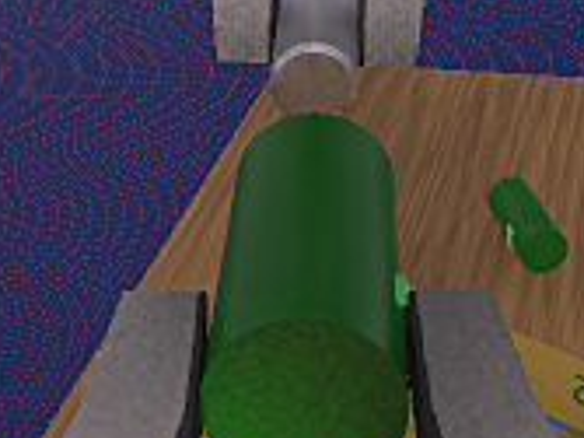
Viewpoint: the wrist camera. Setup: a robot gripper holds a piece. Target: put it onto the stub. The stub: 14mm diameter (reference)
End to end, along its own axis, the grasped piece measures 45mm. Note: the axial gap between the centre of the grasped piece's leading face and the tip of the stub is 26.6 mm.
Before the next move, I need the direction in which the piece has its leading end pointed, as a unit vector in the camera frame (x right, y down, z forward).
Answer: [0.04, -0.34, 0.94]
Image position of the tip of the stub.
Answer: [313, 86]
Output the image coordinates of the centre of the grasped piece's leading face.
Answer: [315, 182]
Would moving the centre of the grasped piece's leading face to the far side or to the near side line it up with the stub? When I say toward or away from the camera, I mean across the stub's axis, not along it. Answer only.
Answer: Near side
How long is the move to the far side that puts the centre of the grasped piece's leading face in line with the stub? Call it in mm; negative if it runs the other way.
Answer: -0.9
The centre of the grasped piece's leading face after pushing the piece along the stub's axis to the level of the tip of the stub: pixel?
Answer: [320, 91]
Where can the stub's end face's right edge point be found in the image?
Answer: [351, 88]
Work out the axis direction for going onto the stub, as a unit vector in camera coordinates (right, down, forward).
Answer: [0.05, -0.36, 0.93]
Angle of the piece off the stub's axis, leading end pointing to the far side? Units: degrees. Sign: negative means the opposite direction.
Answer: 1.0
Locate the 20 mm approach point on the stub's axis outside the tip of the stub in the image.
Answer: [309, 151]
